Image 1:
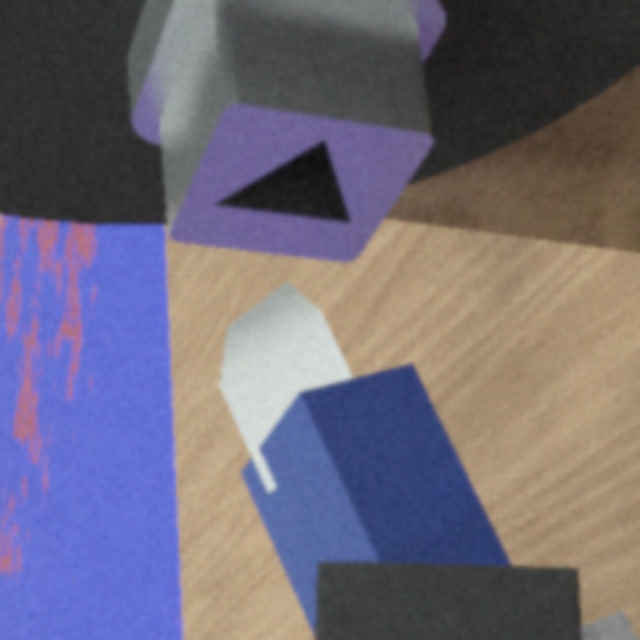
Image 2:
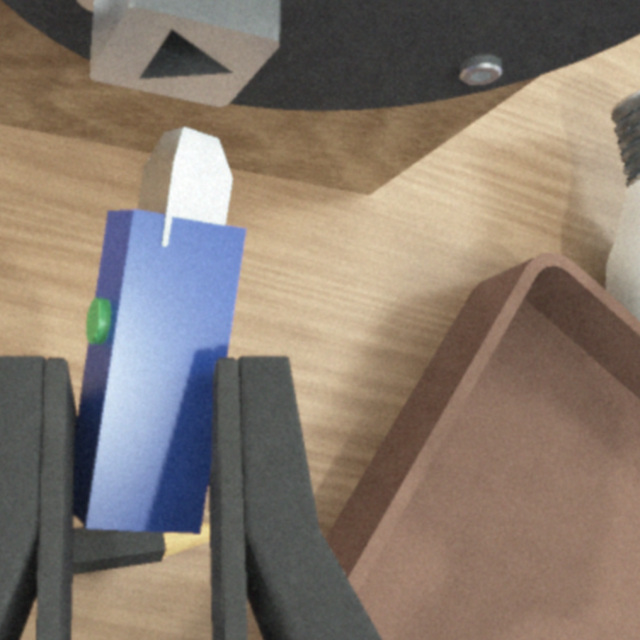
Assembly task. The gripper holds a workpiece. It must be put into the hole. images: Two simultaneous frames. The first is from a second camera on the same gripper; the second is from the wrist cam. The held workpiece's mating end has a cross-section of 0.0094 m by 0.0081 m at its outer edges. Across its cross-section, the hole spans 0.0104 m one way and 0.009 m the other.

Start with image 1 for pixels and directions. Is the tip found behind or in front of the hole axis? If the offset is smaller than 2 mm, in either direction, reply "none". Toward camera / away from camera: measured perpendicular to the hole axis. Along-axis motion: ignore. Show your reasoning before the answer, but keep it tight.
Image 1: tip at (271, 306), hole at (296, 190)
Image 2: tip at (188, 132), hole at (181, 61)
Let g be the gap along the axis, d the offset away from image 1's camera, and s the offset to the right in image 1
s ≈ -2.6 mm
In image 1 it looks 7.3 mm out along the axis: 0.83 g + 0.56 d + 0.01 s = 7.3
In image 2 it looks 1.0 mm across the axis (right is positive): -1.0 d + 0.02 s = 1.0
Solving: g = 9.5 mm, d = -1.1 mm
So: none

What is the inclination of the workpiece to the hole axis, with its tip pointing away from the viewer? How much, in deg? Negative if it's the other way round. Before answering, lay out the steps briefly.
If it were straight, the workpiece would be seen about 60° from end-on
It's seen about 68° from end-on
Its back end leans 68 - 60 = 8° away from the viewer, so its tip points toward the viewer
So: -8

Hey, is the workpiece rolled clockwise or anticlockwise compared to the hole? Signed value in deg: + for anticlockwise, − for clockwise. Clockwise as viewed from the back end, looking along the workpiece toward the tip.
-2

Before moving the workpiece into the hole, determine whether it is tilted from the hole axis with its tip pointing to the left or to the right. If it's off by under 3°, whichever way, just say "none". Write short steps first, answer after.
Tip at (271, 306)
10 mm back along its center line: (332, 436)
If it were straight, that would be at (284, 441)
The difference has a component of 48.0 px to the right
At about 15.13 px/mm, that's 48.0 / 15.13 = 3.2 mm
Its back end leans asin(3.2 / 10) = 19° that way, so its tip points to the left
So: Left
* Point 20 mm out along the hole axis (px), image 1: (324, 450)
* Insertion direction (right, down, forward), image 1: [-0.12, -0.95, 0.29]
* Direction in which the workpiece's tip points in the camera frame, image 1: [-0.42, -0.90, 0.13]
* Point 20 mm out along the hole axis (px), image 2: (174, 239)
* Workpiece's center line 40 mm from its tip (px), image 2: (131, 518)
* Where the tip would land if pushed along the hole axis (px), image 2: (191, 47)
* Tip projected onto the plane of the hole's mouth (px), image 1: (259, 184)
